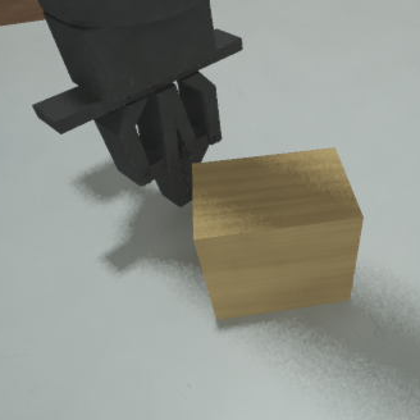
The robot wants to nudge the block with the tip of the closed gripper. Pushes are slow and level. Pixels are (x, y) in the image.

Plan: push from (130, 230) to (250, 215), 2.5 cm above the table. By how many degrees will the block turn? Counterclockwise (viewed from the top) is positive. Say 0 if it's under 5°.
-48

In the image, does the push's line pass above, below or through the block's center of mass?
Above it
